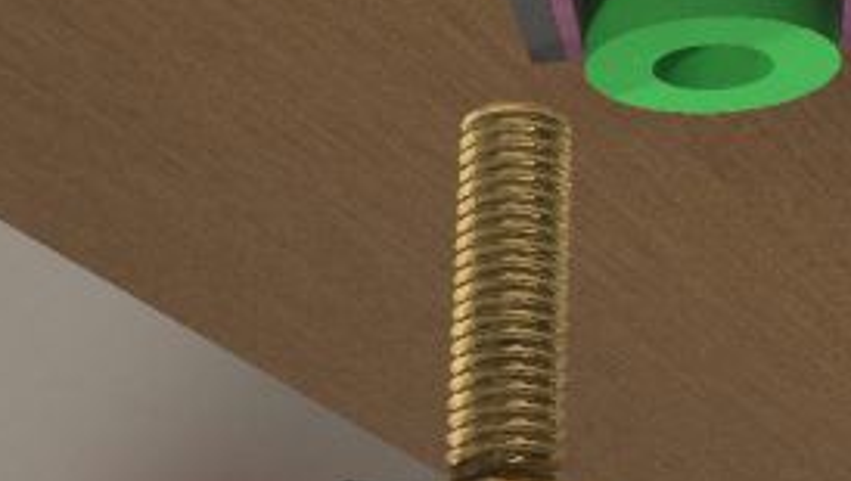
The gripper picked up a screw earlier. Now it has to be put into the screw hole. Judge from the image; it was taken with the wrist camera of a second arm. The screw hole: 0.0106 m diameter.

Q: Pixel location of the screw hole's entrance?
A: (713, 67)

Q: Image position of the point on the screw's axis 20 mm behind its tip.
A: (509, 337)

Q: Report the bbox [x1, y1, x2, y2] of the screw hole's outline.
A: [651, 44, 774, 90]

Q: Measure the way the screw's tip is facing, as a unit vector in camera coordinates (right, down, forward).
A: [0.00, -0.94, 0.33]

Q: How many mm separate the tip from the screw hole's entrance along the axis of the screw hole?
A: 2.0 mm

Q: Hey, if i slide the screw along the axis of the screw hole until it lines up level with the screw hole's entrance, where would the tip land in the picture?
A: (516, 103)

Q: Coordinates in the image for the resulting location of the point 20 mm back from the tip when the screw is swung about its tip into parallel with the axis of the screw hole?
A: (521, 343)

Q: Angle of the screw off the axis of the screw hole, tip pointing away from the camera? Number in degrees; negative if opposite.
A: 5

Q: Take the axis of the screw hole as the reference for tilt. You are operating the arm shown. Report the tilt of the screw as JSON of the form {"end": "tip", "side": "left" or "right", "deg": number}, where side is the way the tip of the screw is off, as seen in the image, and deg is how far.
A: {"end": "tip", "side": "right", "deg": 3}

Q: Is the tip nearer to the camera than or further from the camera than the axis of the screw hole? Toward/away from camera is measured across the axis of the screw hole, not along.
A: Further

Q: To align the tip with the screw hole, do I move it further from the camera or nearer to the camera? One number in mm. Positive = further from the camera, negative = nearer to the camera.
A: -7.3
